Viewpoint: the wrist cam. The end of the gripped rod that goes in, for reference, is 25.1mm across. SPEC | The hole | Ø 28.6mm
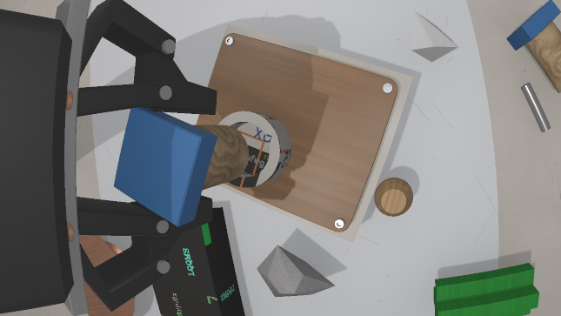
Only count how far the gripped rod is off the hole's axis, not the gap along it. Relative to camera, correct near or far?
Far

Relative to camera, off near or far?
Near

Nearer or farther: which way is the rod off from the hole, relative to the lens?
Nearer
